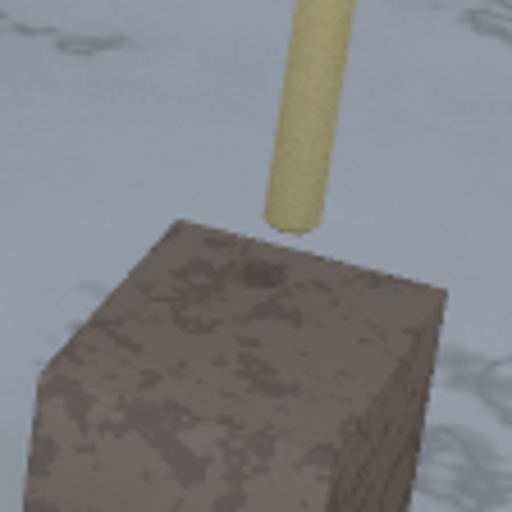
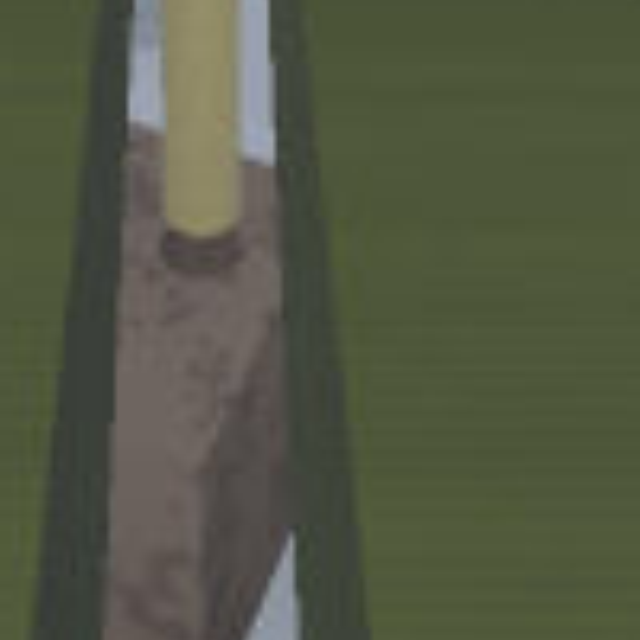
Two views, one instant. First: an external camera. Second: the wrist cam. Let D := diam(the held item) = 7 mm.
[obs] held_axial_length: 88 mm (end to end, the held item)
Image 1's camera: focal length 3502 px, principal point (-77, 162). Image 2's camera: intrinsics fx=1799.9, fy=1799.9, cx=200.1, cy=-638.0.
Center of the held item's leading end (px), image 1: (291, 223)
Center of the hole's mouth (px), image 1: (254, 273)
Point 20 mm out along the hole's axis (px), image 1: (277, 121)
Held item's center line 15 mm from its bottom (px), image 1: (309, 108)
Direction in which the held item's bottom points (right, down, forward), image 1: [-0.10, 0.90, 0.42]
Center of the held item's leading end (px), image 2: (200, 213)
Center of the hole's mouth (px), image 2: (200, 247)
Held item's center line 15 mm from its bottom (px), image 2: (200, 73)
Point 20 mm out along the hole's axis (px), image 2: (200, 66)
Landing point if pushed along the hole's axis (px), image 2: (200, 275)
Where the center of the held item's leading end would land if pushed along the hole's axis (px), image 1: (283, 276)
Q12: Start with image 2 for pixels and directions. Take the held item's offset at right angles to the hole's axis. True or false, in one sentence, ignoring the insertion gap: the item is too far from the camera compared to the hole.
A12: False, it is not too far from the camera.
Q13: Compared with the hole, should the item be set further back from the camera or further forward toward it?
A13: Further back
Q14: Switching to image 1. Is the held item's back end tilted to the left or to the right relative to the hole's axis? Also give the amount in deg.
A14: 0°
